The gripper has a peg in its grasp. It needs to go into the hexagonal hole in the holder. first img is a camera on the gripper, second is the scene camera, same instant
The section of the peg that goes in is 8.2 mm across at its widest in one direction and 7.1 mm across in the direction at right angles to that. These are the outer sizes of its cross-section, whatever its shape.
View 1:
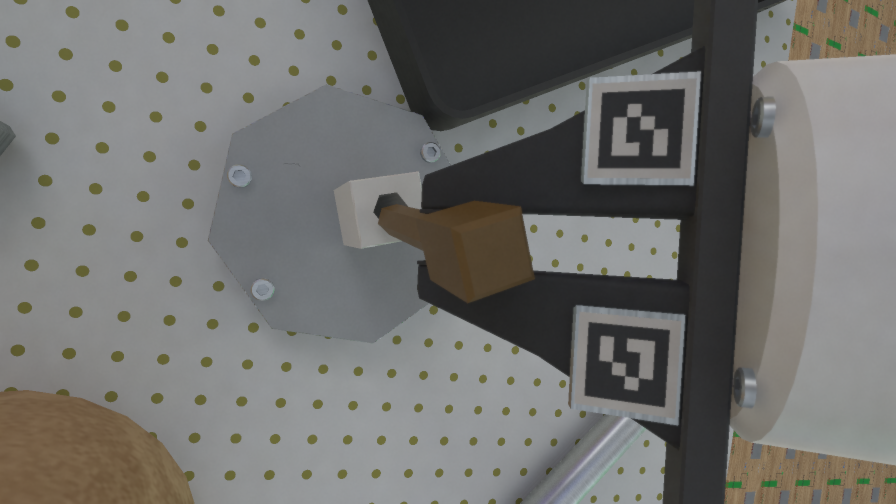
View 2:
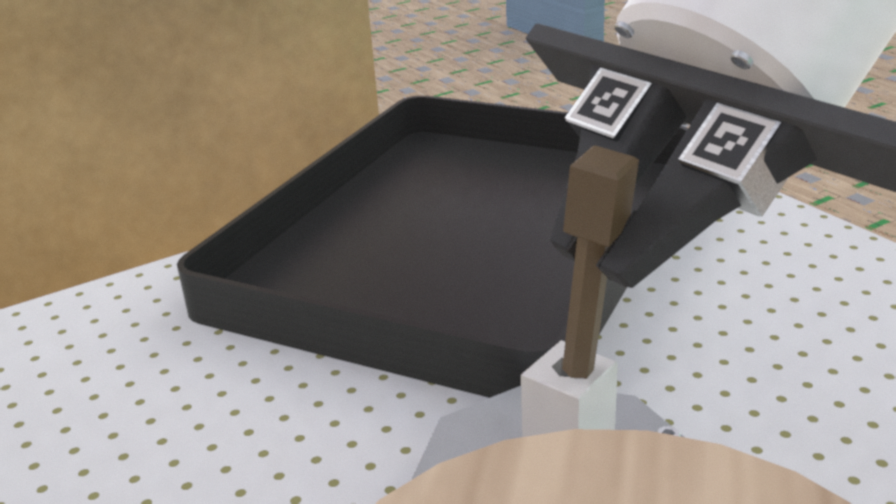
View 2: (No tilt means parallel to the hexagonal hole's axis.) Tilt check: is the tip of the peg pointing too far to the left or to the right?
left
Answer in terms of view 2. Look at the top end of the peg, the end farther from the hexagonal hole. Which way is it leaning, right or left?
Right
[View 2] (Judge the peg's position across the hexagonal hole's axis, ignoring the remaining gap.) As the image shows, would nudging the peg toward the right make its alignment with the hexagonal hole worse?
Yes
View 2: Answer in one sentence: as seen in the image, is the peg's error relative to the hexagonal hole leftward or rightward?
Its error is rightward.
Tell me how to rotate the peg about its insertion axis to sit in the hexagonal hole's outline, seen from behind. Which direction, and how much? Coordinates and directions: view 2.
Clockwise, 6.4 degrees
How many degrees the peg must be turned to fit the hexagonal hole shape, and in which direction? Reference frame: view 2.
6.4° clockwise
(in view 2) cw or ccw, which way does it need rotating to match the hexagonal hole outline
cw
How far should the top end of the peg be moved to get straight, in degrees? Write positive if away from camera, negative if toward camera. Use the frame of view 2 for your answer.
+3.4°
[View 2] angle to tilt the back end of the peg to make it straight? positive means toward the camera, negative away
-3.4°
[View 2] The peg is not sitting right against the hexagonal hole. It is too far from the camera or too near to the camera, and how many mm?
Too near to the camera, by 2 mm.
